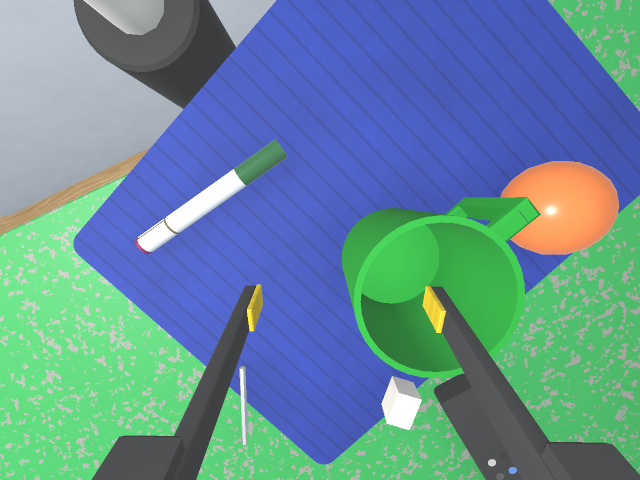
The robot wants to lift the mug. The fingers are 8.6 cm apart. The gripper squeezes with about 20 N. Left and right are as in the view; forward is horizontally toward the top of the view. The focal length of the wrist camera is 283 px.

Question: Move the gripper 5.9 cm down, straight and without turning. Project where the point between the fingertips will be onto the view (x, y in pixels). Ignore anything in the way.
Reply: [337, 268]

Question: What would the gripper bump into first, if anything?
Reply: Nothing

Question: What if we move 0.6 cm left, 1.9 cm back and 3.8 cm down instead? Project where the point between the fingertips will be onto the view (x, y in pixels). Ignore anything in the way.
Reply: [329, 303]

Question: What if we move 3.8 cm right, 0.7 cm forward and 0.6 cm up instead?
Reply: [418, 285]

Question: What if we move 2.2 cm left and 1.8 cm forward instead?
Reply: [301, 262]

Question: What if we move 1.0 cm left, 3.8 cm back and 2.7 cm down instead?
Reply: [323, 336]

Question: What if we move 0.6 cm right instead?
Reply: [355, 295]

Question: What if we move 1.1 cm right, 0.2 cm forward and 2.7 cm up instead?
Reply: [372, 312]

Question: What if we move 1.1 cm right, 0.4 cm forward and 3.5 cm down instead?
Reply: [356, 271]

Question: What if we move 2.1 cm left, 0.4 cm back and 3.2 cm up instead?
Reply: [297, 329]
